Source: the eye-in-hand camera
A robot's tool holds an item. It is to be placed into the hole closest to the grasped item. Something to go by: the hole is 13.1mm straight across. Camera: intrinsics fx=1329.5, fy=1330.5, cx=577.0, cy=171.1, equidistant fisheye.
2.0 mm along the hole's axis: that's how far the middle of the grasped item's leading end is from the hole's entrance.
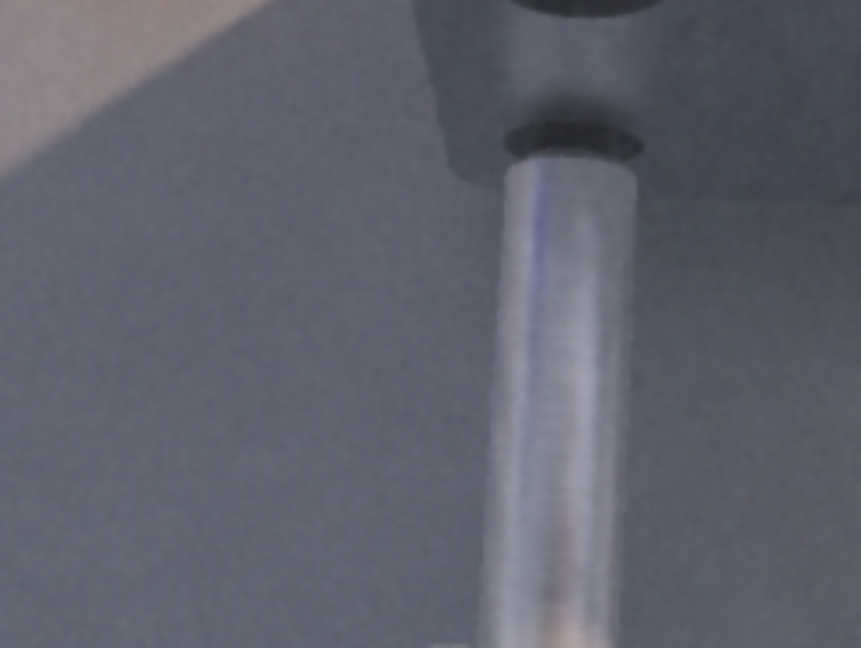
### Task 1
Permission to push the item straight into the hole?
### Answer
Yes. It's lined up and straight, so push it straight in.
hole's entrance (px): [572, 145]
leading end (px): [572, 166]
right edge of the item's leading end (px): [624, 168]
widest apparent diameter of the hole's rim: 142 px
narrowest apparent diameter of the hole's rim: 45 px
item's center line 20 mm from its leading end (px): [561, 383]
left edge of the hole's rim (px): [501, 142]
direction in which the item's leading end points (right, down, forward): [0.05, -0.95, 0.32]
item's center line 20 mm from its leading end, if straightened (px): [563, 384]
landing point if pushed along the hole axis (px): [573, 145]
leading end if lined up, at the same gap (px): [571, 166]
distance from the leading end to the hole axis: 0.1 mm
